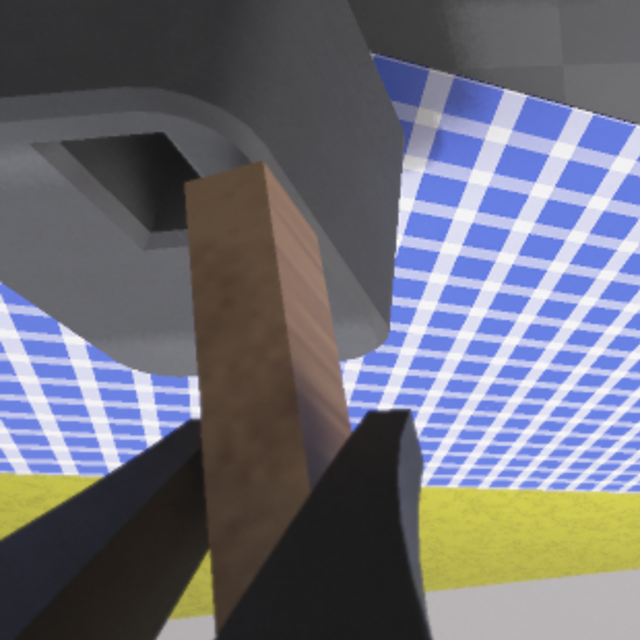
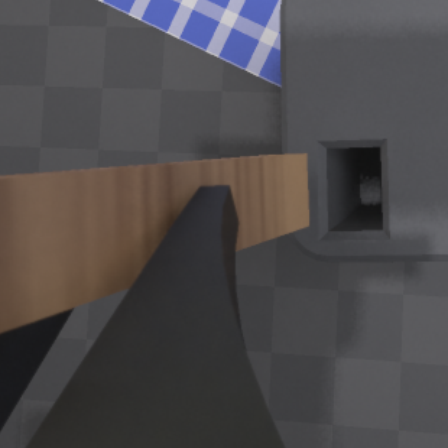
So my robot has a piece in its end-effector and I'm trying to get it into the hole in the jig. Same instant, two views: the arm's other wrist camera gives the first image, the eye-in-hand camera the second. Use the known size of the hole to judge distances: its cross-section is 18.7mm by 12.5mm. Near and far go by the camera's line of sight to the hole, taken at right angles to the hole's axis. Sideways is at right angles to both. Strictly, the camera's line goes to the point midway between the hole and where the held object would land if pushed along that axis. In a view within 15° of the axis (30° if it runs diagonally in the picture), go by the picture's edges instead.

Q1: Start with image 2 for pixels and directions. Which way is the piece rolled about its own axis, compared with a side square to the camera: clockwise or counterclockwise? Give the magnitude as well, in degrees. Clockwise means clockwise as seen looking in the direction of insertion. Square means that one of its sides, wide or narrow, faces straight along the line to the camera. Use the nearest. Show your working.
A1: Across its tip, its midline runs from (288, 154) to (291, 225)
Square to the camera, that would run from (284, 154) to (296, 224)
So it's rolled about 9° clockwise
Answer: Clockwise, 9°
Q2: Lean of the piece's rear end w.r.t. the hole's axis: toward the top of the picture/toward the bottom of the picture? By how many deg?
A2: Down, 1°
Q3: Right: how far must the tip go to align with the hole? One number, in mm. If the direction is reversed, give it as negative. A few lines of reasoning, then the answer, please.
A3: Tip at (290, 189), hole at (353, 189)
Gap along the axis ≈ 3.3 mm
Pushed straight in, it lands at (294, 188)
Its miss has a component of 58.5 px left
Scale that way ≈ 4.41 px/mm
Offset = 58.5 / 4.41 = 13.3 mm
Answer: 13.3
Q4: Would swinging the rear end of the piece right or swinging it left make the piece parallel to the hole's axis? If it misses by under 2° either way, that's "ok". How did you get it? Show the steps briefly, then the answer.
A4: Tip at (290, 189)
50 mm back along its center line: (78, 232)
If it were straight, that would be at (166, 227)
The difference has a component of 95.4 px left
At about 7.66 px/mm, that's 95.4 / 7.66 = 12.5 mm
Its rear end leans asin(12.5 / 50) = 14° that way, so its tip points right
Answer: Right
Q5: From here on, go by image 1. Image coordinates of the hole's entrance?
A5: (153, 196)
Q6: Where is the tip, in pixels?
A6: (255, 209)
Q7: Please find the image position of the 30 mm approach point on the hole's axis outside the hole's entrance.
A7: (92, 408)
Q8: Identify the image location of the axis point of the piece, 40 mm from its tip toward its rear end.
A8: (291, 490)
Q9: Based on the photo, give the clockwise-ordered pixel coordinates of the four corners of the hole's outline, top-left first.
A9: (53, 151), (160, 142), (238, 233), (148, 242)
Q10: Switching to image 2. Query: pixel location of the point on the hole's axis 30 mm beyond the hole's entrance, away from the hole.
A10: (320, 206)
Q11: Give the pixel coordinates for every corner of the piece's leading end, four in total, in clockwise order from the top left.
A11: (270, 154), (307, 153), (310, 225), (273, 225)
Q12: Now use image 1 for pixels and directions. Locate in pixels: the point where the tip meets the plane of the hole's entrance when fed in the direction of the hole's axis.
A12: (259, 189)
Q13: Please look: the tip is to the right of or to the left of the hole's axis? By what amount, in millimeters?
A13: Right, 11.2 mm
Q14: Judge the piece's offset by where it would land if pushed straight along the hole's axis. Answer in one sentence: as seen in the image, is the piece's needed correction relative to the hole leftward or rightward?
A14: Its needed correction is leftward.
